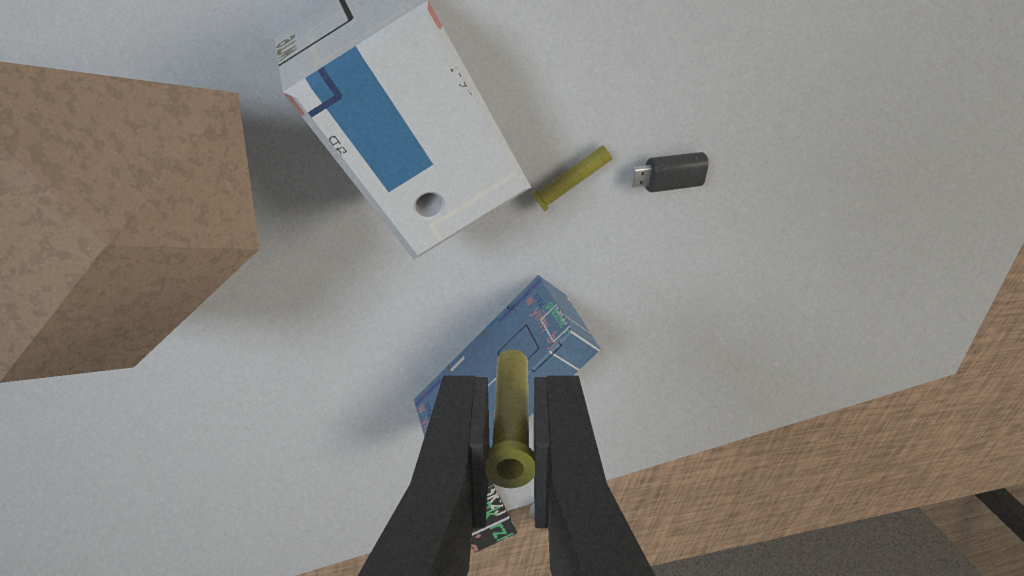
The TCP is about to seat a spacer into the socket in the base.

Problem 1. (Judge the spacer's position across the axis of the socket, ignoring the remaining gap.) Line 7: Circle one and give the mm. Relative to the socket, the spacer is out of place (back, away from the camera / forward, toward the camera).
Back, away from the camera, 3 mm
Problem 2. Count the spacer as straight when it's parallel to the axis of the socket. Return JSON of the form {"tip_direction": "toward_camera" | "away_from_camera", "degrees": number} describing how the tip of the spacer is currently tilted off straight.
{"tip_direction": "away_from_camera", "degrees": 14.4}
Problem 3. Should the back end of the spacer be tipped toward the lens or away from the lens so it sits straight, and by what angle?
Away from the lens, 14.4°
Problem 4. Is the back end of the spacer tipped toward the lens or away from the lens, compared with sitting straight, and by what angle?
Toward the lens, 14.4°
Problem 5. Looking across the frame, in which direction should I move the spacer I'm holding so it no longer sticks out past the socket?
To the left.
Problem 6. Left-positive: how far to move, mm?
2 mm
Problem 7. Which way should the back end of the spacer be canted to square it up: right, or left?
It should be canted right.
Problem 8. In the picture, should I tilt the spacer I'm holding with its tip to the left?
Yes
